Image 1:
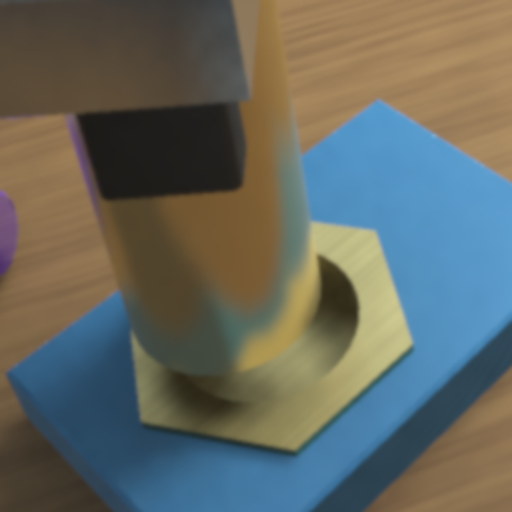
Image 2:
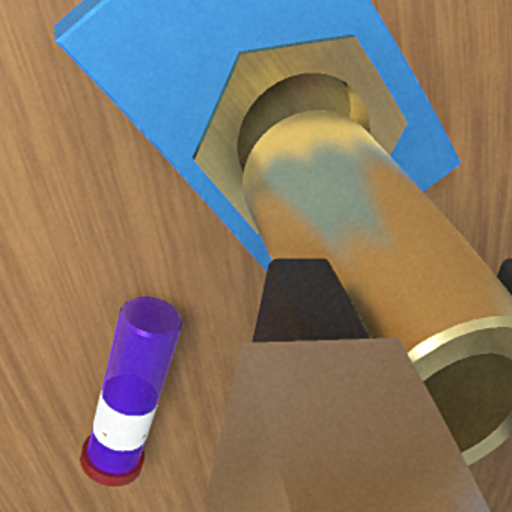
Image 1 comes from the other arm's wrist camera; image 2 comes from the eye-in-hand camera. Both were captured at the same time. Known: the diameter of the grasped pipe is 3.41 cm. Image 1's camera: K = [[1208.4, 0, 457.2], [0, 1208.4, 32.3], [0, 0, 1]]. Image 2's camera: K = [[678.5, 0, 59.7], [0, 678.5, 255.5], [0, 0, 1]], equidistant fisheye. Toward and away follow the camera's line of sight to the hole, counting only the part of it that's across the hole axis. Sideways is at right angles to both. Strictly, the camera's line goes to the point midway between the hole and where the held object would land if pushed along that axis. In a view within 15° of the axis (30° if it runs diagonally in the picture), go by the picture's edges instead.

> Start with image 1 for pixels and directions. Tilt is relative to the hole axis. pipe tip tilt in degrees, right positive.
-1.8
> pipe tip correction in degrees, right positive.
1.8
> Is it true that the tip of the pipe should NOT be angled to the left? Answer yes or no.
yes
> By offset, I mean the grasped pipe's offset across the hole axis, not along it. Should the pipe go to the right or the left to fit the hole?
It should go to the right.
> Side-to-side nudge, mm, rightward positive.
5.8 mm
